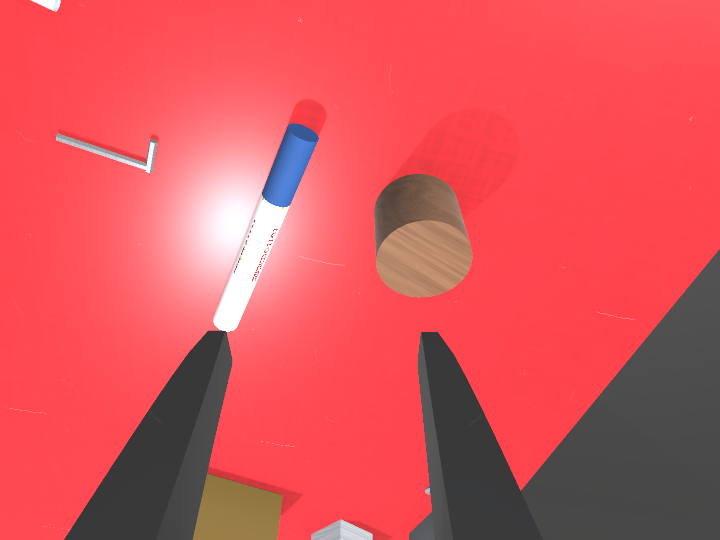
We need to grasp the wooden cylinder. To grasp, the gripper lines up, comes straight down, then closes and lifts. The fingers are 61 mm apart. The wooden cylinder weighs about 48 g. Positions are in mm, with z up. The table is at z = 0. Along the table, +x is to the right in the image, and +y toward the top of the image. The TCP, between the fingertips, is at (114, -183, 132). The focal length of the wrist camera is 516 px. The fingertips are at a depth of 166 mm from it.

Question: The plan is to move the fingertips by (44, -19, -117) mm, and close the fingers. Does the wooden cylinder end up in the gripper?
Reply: Yes.

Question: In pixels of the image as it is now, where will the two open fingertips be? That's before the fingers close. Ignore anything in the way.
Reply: (363, 206) and (479, 207)

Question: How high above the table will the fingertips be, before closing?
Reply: 15 mm

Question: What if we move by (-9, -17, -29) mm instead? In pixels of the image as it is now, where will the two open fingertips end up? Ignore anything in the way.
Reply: (227, 319) and (384, 321)

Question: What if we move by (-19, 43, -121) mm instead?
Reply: (224, 85) and (358, 86)

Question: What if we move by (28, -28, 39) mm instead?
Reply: (313, 506) and (518, 507)

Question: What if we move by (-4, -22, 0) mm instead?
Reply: (228, 390) and (403, 391)
